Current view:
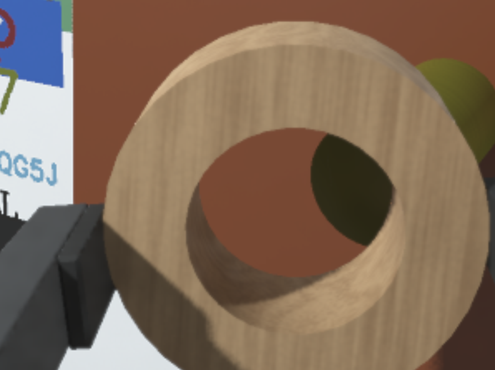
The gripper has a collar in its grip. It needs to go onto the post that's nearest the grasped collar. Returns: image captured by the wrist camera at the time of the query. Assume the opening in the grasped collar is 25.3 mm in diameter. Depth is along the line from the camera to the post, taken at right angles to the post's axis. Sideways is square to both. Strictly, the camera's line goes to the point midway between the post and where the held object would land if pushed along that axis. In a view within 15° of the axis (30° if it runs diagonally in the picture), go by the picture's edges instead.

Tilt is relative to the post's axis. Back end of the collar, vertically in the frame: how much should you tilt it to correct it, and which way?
16°, up
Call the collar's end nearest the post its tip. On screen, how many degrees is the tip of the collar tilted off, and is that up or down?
16°, up
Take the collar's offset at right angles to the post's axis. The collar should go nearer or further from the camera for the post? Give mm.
Nearer, 2.0 mm.
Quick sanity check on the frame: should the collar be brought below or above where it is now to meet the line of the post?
Below
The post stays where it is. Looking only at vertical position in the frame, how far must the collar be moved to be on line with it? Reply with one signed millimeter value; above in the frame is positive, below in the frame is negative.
-6.7 mm
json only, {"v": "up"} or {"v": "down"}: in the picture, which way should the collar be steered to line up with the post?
{"v": "down"}
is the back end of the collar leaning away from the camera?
no
